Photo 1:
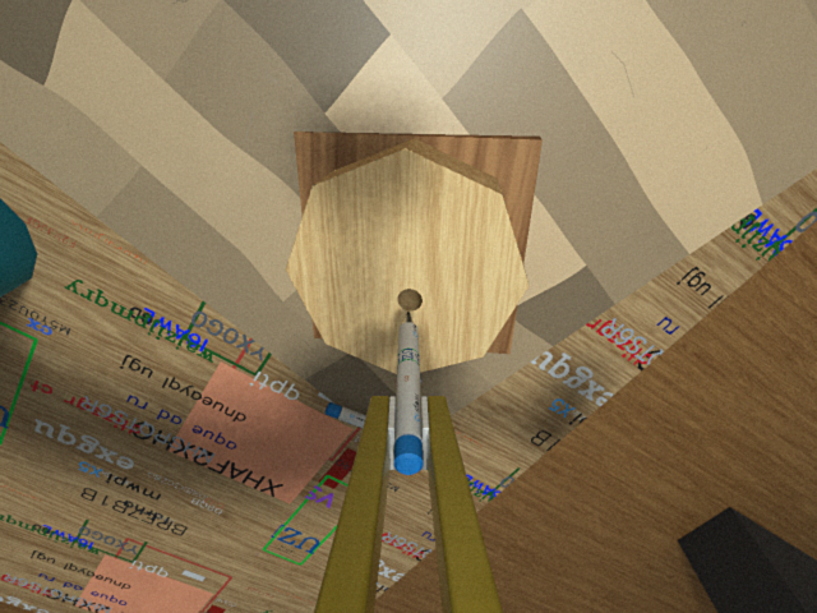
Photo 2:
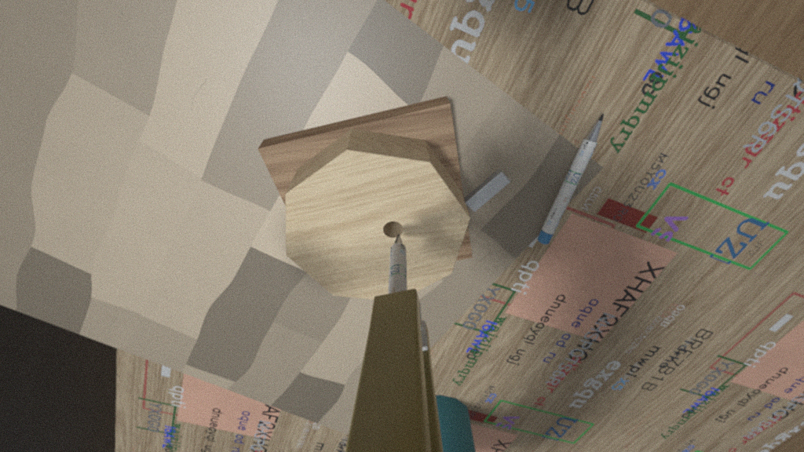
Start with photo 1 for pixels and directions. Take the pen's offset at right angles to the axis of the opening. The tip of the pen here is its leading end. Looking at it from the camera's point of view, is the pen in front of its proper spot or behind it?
behind
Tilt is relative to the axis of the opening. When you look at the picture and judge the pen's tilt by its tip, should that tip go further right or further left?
The tip should go further right.
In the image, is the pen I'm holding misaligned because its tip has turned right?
No
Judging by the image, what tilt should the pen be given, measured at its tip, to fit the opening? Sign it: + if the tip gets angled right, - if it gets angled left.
7°
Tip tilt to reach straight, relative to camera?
2° toward the camera.
